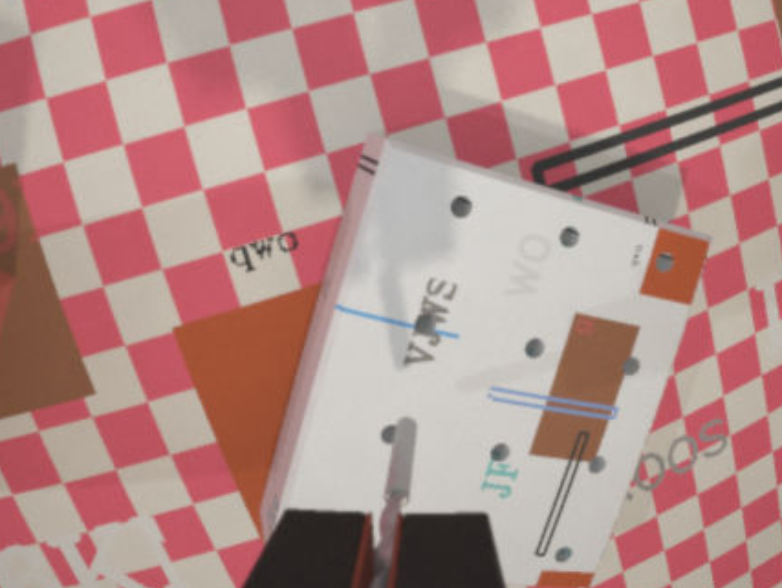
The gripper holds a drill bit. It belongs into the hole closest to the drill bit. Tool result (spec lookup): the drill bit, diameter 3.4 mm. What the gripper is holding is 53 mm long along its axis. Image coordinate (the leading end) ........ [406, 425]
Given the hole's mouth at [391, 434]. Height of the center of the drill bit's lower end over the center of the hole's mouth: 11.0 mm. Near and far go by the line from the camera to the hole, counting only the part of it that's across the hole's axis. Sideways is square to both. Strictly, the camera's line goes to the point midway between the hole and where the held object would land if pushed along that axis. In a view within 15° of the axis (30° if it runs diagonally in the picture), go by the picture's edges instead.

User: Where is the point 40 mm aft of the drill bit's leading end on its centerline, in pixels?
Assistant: [387, 564]
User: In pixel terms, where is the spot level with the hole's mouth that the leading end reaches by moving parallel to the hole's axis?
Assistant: [392, 400]
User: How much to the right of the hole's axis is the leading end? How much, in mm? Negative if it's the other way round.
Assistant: +3.0
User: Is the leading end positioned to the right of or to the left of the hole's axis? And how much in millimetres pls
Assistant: right, 3.0 mm
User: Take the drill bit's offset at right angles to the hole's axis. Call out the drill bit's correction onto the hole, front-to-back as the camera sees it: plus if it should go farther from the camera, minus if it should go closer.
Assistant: +5.9 mm
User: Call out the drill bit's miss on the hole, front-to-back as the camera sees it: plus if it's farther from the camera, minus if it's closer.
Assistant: -5.9 mm
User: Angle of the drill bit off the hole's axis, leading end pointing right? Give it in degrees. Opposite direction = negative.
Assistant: +15
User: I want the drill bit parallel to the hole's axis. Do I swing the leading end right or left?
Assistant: left
